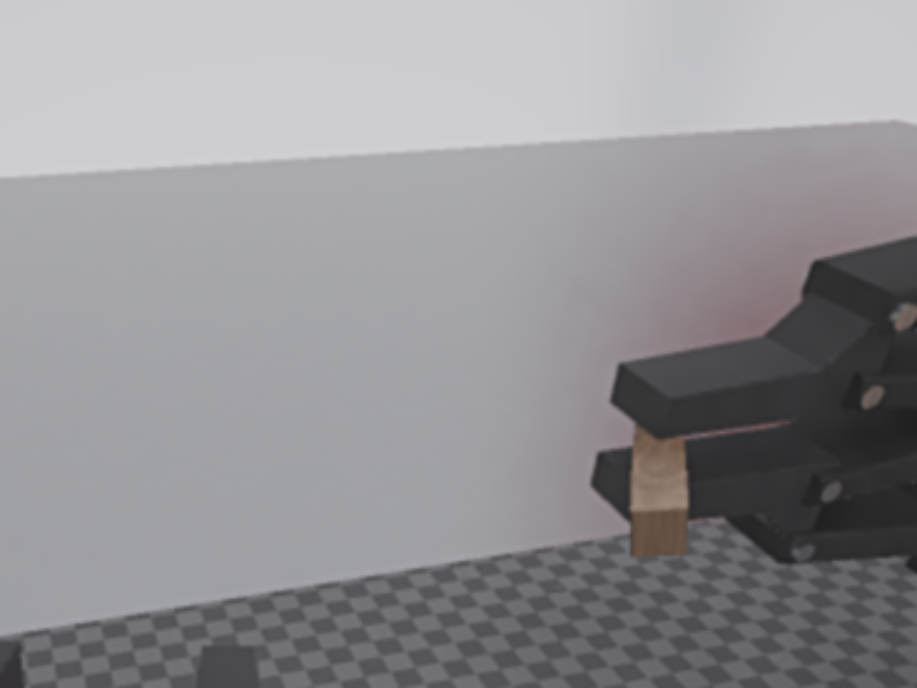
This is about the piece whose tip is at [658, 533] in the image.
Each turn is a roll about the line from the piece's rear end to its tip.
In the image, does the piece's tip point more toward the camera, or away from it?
toward
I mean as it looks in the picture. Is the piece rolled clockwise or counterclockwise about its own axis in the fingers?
counterclockwise
